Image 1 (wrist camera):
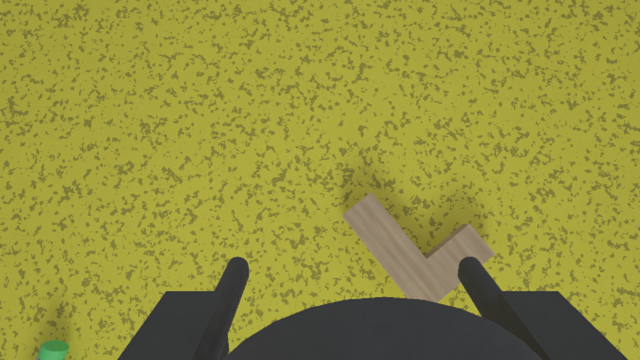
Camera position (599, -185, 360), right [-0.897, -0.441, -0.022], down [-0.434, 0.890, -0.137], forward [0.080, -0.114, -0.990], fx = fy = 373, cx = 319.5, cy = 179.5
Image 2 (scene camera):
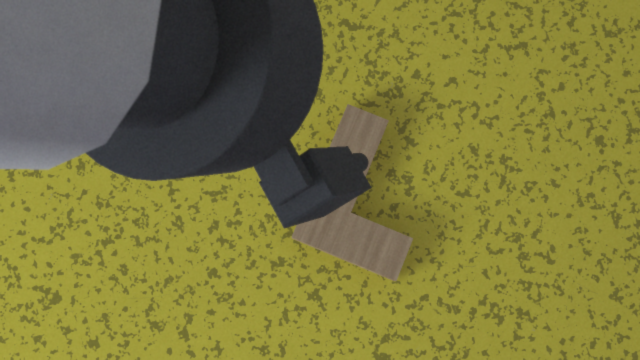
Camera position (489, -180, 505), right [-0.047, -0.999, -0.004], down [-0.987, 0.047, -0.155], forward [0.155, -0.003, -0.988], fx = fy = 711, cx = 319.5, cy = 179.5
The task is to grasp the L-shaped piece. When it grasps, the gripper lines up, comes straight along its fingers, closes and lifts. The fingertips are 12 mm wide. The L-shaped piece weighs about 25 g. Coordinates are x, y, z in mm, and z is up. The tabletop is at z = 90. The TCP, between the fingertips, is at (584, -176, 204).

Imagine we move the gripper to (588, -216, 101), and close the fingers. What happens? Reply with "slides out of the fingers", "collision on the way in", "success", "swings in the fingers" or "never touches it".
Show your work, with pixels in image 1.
Open fingertips: (301, 199) and (424, 199)
Their height above the table: 11 mm
Way in: clear.
The fingers overlap it by 5 mm from their tips.
They meet a corner or a slope.
That's too steep for friction to hold.
Answer: slides out of the fingers

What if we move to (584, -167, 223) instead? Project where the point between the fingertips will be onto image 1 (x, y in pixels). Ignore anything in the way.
(345, 298)

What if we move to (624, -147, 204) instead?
(232, 289)
